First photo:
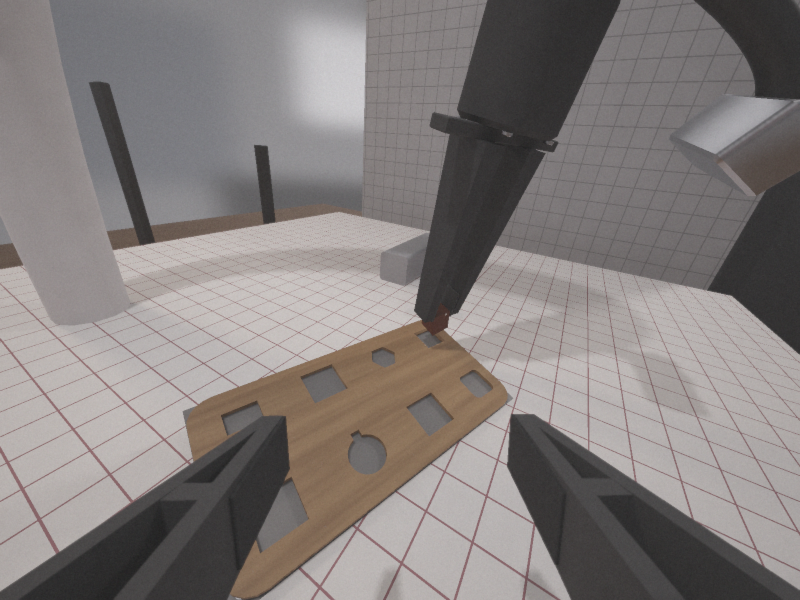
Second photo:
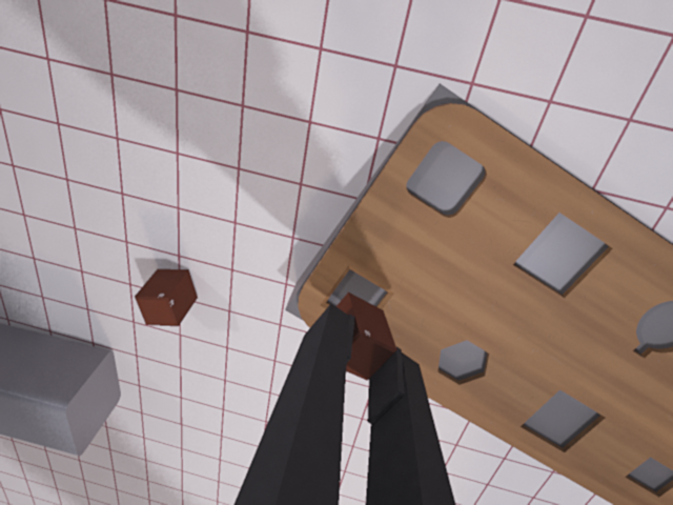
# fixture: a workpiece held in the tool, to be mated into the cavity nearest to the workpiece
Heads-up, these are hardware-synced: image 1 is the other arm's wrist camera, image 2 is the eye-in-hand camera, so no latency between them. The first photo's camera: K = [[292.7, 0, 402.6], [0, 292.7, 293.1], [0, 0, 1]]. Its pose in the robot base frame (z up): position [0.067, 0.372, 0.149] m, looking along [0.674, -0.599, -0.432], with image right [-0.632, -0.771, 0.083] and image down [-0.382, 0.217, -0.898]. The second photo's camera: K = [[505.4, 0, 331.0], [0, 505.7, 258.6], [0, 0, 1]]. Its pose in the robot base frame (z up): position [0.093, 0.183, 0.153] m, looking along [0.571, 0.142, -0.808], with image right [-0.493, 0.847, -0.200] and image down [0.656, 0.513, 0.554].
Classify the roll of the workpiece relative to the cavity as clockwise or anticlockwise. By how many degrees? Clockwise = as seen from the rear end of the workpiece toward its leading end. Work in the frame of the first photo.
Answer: Clockwise, 4 deg
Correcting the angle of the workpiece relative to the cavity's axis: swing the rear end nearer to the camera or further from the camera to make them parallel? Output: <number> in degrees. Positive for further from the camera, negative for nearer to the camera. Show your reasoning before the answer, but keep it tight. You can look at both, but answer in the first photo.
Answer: If it were straight, the workpiece would be seen about 52° from end-on
It's seen about 40° from end-on
Its rear end leans 52 - 40 = 12° nearer to the camera, so its leading end points further from the camera
Answer: 12
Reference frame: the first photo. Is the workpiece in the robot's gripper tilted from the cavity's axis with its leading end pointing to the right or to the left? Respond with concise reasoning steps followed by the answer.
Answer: Leading end at (434, 326)
10 mm back along its center line: (435, 317)
If it were straight, that would be at (438, 316)
The difference has a component of 2.2 px to the left
At about 1.33 px/mm, that's 2.2 / 1.33 = 1.7 mm
Its rear end leans asin(1.7 / 10) = 10° that way, so its leading end points to the right
Answer: Right
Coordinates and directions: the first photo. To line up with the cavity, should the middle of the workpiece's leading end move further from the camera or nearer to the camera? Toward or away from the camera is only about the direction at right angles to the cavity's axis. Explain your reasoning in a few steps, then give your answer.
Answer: The first photo: leading end at (434, 326), cavity at (429, 337)
The second photo: leading end at (352, 315), cavity at (356, 299)
Let g be the gap along the axis, d the offset away from the first photo's camera, and s the offset to the right in the first photo
s ≈ 0.6 mm
In the first photo it looks 9.4 mm out along the axis: 0.76 g + 0.65 d = 9.4
In the second photo it looks -0.9 mm across the axis (right is positive): -0.99 d - 0.12 s = -0.9
Solving: g = 11.7 mm, d = 0.8 mm
Answer: Nearer
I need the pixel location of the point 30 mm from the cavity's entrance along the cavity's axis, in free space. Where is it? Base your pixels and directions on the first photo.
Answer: (440, 308)
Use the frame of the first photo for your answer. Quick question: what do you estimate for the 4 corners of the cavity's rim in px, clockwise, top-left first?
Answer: (416, 333), (430, 328), (443, 340), (429, 347)
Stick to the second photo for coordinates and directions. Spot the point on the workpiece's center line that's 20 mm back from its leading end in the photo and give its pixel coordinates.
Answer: (363, 358)
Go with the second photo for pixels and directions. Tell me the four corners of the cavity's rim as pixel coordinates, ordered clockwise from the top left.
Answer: (349, 270), (388, 294), (363, 326), (325, 304)
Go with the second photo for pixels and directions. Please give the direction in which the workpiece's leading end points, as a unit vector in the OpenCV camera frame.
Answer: [-0.13, -0.54, 0.83]
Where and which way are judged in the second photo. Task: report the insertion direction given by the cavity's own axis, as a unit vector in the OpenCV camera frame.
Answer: [0.10, -0.41, 0.91]
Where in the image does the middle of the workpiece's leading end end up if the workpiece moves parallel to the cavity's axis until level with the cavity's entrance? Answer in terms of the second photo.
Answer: (354, 297)
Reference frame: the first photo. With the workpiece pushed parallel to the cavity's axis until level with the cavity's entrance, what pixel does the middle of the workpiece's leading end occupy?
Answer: (430, 336)
